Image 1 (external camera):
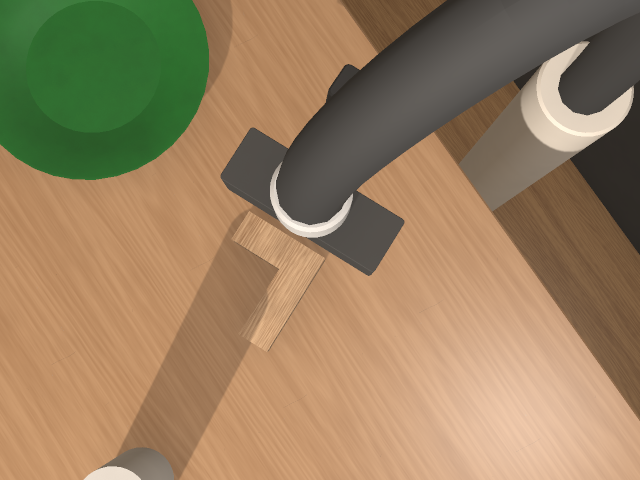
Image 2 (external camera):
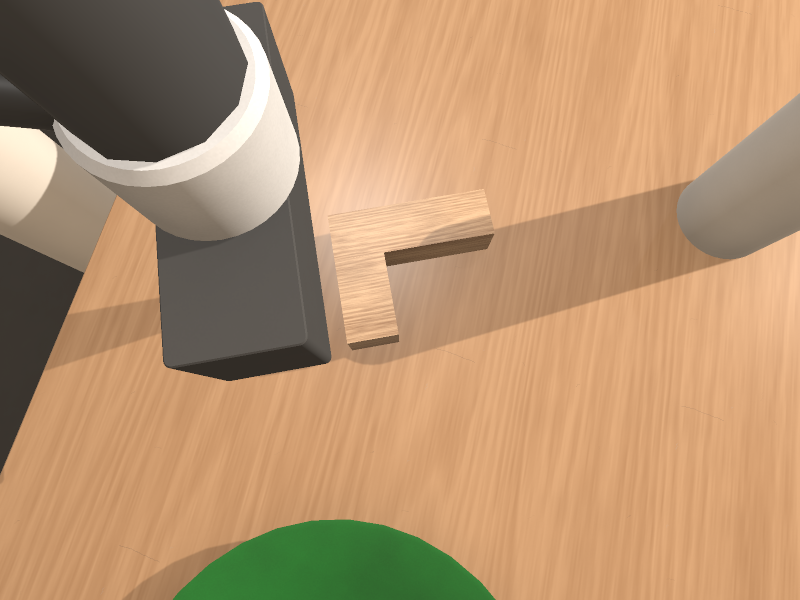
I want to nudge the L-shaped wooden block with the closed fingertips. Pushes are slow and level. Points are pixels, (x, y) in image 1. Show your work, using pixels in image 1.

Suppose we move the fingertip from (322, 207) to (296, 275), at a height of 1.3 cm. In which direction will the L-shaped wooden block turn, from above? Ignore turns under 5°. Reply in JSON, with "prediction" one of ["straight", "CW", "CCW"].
Center of mass: (276, 277)
Looking along the push, its line passes 1.6 cm left of the center of mass.
Pushing on the left turns it clockwise.
Answer: {"prediction": "CW"}
